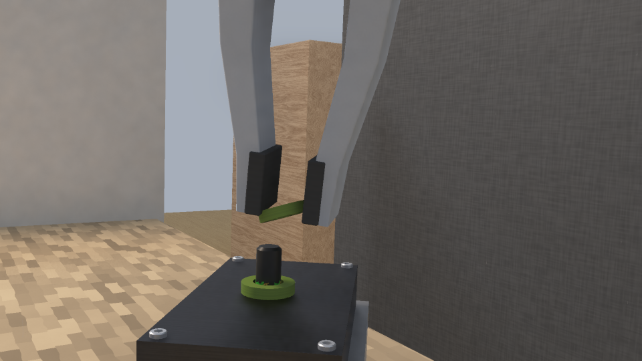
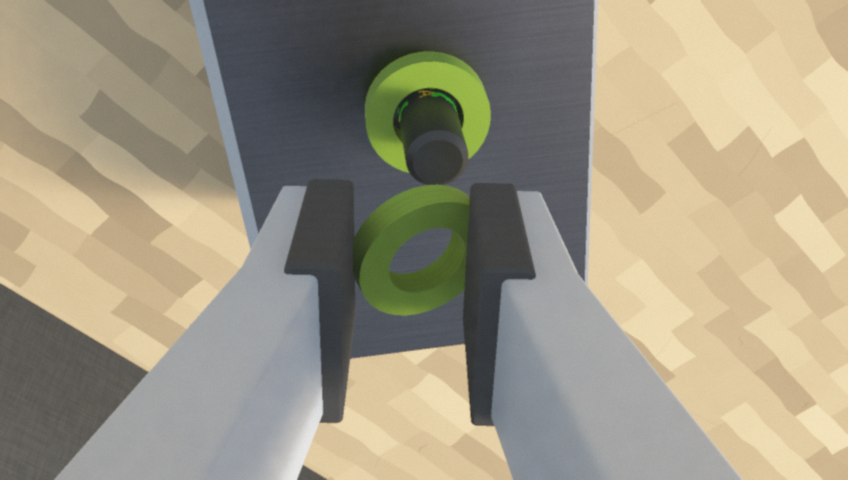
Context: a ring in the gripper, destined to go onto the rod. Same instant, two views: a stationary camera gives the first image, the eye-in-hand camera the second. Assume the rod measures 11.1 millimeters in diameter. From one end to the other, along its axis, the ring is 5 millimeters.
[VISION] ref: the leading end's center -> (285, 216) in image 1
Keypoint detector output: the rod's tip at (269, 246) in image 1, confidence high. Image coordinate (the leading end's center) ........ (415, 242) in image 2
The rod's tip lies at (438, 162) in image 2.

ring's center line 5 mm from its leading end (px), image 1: (283, 205)
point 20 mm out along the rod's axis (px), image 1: (270, 200)
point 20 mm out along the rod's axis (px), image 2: (452, 226)
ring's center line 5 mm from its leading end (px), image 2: (427, 261)
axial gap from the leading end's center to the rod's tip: 12.0 mm
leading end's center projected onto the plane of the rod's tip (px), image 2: (409, 203)
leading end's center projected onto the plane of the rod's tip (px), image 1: (285, 243)
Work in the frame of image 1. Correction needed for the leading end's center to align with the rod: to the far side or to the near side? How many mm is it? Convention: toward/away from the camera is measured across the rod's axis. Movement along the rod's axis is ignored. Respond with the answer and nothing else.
6.7 mm to the near side
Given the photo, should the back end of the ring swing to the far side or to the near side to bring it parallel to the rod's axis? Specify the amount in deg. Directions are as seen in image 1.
11 deg to the near side
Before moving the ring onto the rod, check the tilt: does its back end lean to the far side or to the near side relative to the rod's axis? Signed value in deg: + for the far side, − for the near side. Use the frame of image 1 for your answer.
11
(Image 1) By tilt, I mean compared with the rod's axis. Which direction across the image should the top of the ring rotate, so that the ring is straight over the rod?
Right
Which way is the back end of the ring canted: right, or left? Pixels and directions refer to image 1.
It's canted left.
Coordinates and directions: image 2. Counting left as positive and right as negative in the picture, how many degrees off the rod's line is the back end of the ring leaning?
-17°
